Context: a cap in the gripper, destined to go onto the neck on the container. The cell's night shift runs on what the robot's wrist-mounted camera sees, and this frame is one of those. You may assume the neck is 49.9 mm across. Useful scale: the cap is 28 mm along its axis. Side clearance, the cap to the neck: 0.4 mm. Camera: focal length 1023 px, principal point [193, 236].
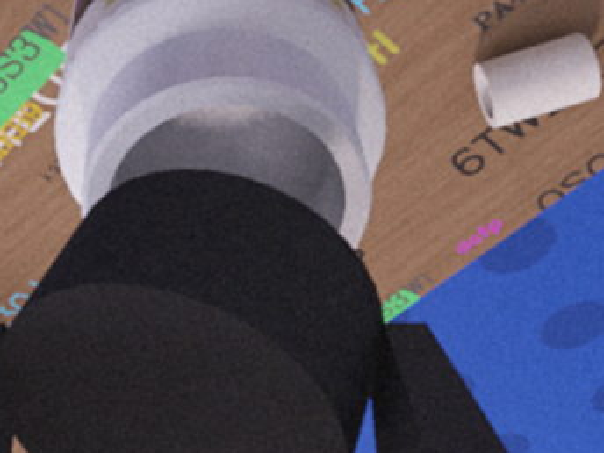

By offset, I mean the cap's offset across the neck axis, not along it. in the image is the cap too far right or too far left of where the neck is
too far left
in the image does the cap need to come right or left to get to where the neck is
right
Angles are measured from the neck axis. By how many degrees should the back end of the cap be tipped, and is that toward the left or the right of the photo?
20°, toward the right.
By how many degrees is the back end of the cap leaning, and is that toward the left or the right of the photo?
20°, toward the left.
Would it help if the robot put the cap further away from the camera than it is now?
No
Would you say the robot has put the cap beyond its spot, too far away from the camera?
Yes
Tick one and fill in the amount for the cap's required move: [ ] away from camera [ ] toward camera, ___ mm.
Toward camera, 7.7 mm
